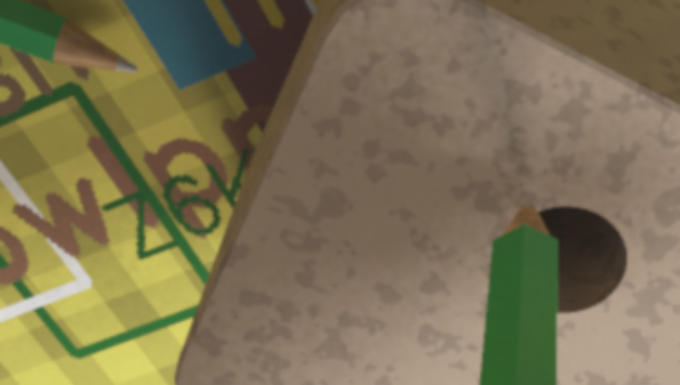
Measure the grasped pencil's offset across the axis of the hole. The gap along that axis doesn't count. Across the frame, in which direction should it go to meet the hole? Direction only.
right
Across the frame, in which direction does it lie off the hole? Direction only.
left
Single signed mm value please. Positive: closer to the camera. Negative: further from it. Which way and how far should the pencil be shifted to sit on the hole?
-10.0
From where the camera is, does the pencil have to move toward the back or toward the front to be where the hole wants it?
back
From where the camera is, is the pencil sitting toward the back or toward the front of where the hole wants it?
front
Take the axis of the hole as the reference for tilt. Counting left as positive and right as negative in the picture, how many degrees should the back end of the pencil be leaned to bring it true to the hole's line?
-1.8°
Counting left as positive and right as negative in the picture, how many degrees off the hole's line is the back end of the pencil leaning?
1.8°
